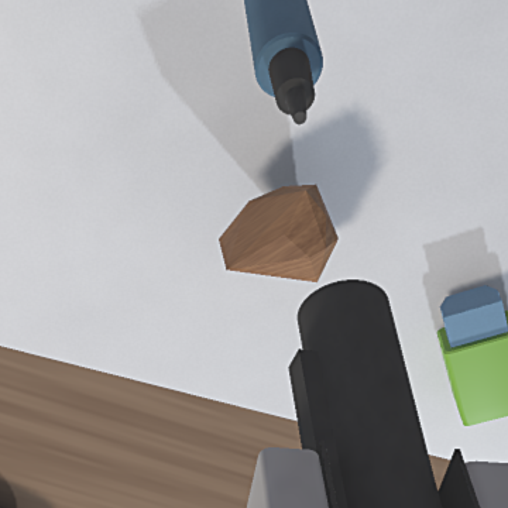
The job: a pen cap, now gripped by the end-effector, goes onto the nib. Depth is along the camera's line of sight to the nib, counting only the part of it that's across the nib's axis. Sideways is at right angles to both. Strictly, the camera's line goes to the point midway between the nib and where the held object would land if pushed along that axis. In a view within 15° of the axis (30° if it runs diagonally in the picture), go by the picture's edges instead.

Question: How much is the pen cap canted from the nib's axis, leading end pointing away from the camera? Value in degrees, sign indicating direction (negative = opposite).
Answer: -13
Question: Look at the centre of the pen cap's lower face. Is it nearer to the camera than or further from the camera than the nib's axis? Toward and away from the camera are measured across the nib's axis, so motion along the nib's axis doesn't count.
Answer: Further
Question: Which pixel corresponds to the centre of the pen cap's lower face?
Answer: (342, 310)
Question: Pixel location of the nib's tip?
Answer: (300, 118)
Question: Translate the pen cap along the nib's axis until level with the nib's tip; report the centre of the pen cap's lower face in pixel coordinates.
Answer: (302, 125)
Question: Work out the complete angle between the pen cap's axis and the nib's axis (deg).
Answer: 13
